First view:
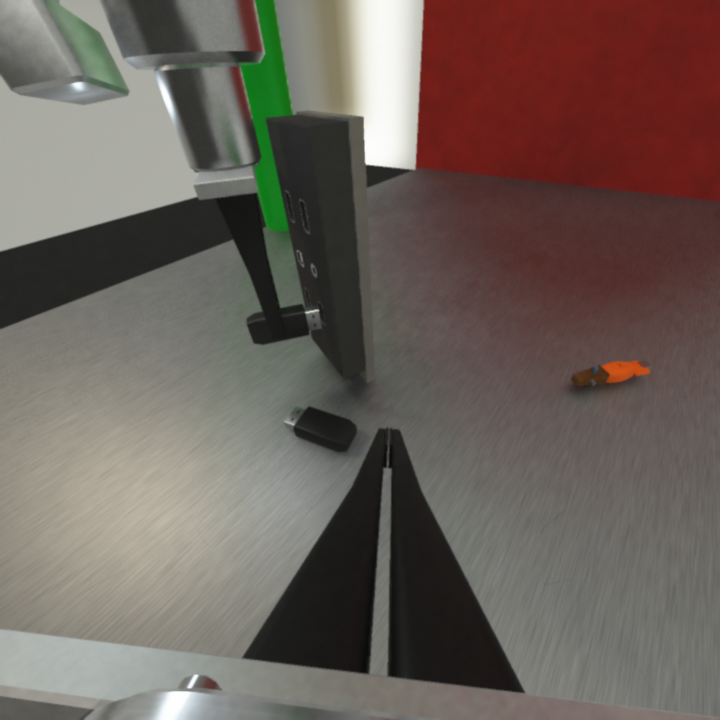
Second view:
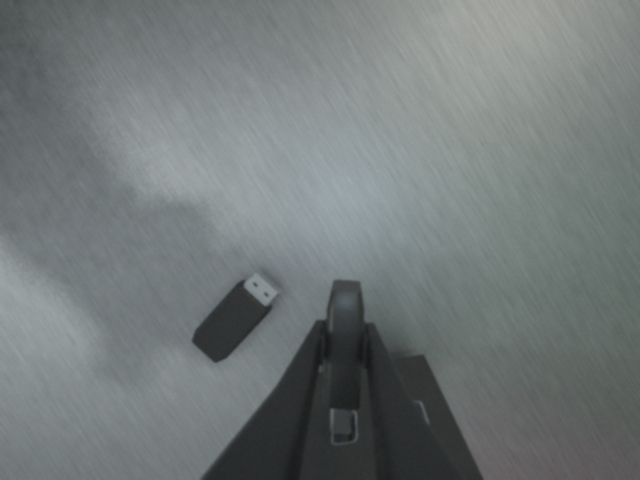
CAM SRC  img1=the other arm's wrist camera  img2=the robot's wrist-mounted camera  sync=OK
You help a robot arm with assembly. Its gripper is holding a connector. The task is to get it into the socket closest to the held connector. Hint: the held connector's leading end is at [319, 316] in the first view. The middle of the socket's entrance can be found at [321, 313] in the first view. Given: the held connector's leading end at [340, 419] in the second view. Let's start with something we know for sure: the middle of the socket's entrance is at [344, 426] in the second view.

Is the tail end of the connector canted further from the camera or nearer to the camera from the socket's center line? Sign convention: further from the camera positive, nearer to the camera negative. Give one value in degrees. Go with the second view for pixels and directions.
-2
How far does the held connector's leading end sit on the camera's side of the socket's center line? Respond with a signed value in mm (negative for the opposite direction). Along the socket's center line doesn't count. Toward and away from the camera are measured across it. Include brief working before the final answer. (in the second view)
The second view: leading end at [340, 419], socket at [344, 426]
The first view: leading end at [319, 316], socket at [321, 313]
Let g be the gap along the axis, d the offset away from the second view's camera, and s the offset to the right in the second view
s ≈ -0.8 mm
In the second view it looks 2.6 mm out along the axis: 0.85 g + 0.53 d = 2.6
In the first view it looks 1.7 mm across the axis (down is positive): 0.9 d - 0.43 s = 1.7
Solving: g = 2.1 mm, d = 1.5 mm
=> -1.5
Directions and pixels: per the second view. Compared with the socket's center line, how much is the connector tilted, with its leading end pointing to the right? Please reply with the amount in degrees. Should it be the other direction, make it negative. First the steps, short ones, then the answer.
Leading end at [340, 419]
50 mm back along its center line: [346, 285]
If it were straight, that would be at [310, 288]
The difference has a component of 35.2 px to the right
At about 2.84 px/mm, that's 35.2 / 2.84 = 12.4 mm
Its tail end leans asin(12.4 / 50) = 14° that way, so its leading end points to the left
=> -14
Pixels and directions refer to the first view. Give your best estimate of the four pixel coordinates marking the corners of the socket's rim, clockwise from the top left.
[317, 300], [322, 305], [325, 326], [320, 320]
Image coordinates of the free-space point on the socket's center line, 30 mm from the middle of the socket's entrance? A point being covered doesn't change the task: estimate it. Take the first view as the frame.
[283, 327]
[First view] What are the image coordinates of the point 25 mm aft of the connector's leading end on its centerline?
[285, 323]
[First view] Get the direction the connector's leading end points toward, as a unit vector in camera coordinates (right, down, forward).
[0.96, -0.23, 0.18]
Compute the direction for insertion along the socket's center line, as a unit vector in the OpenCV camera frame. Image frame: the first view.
[0.86, -0.38, 0.35]
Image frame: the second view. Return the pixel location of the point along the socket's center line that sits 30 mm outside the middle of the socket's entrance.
[326, 348]
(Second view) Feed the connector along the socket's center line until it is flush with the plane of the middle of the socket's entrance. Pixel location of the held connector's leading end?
[342, 425]
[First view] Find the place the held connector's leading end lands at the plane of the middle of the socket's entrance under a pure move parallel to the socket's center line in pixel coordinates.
[322, 315]
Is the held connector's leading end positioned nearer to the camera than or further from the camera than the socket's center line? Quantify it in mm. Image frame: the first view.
0.1 mm nearer
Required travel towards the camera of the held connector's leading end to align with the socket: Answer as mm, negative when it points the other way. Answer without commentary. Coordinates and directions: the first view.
-0.1
